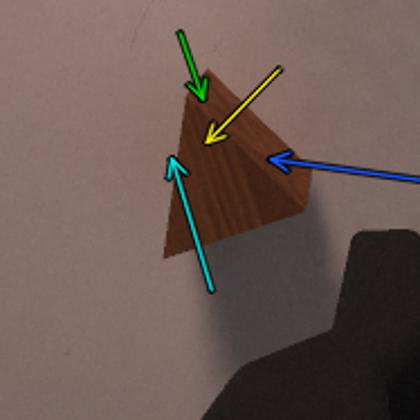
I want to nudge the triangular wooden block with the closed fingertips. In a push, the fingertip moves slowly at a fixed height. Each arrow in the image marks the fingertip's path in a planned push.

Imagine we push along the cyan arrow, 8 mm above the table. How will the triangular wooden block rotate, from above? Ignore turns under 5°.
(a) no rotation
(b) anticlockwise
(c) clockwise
c
